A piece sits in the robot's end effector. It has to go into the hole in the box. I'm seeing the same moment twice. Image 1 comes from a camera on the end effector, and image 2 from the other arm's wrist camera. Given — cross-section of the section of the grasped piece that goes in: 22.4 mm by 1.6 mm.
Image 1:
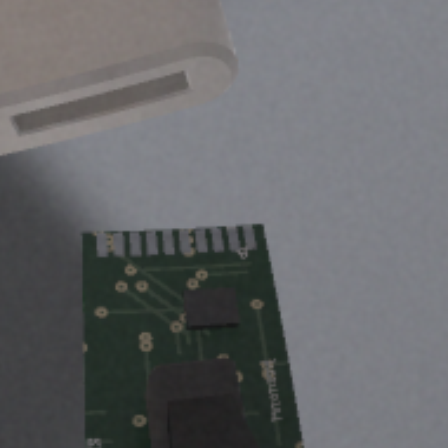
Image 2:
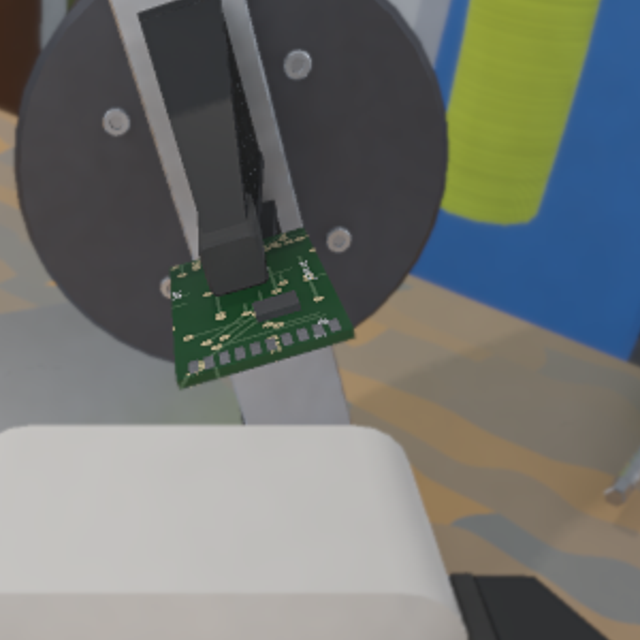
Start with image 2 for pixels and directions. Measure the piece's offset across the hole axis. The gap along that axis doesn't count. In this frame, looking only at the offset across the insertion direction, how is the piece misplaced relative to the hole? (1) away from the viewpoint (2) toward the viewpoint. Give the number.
2
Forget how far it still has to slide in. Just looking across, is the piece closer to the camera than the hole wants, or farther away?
closer
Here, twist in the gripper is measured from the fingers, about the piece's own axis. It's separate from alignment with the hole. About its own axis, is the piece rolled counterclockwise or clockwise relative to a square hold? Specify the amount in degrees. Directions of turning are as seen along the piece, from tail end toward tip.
0 degrees
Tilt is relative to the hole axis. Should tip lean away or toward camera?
away
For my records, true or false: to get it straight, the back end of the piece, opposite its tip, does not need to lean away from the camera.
True
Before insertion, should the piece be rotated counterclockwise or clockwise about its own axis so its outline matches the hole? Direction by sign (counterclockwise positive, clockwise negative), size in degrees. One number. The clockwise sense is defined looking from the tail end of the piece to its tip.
17
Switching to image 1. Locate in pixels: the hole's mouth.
[101, 105]
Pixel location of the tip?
[172, 232]
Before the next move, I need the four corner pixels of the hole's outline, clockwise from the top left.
[11, 117], [184, 72], [190, 90], [20, 134]
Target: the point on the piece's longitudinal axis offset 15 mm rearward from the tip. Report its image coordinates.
[183, 334]
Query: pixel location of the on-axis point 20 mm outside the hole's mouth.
[116, 223]
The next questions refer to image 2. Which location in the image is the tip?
[265, 359]
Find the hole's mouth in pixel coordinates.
[215, 476]
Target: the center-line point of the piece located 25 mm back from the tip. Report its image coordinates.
[247, 290]
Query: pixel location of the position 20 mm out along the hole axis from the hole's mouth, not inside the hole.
[212, 382]
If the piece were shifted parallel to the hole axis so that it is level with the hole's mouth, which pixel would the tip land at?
[279, 458]
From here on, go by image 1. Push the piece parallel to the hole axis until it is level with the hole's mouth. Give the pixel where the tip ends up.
[149, 102]
